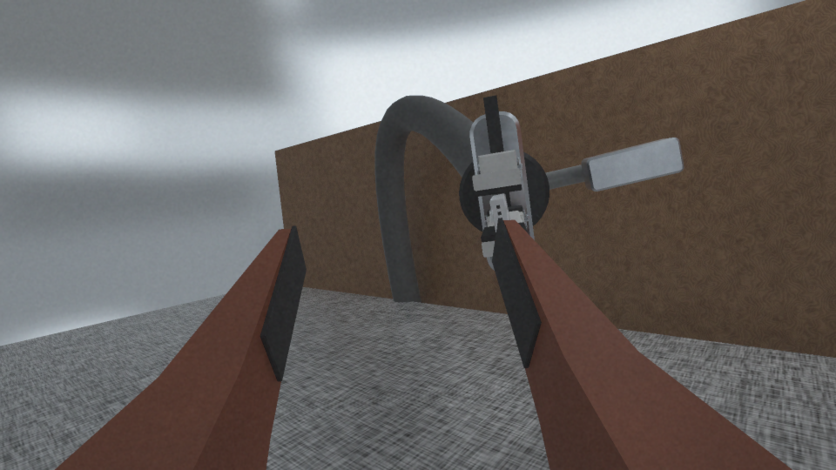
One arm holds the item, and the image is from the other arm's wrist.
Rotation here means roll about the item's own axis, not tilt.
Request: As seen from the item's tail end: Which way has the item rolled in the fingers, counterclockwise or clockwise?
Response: Clockwise

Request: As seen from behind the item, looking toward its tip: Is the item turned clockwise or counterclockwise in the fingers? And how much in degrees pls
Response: 4 degrees clockwise
